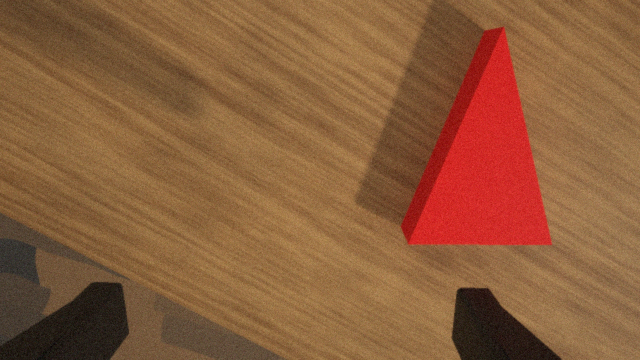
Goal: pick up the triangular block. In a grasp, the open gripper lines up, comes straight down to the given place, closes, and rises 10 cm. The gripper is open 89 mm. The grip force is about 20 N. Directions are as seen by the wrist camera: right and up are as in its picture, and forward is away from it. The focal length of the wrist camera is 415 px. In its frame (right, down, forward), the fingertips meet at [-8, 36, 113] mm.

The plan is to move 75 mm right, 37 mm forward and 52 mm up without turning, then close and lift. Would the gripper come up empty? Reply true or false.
true
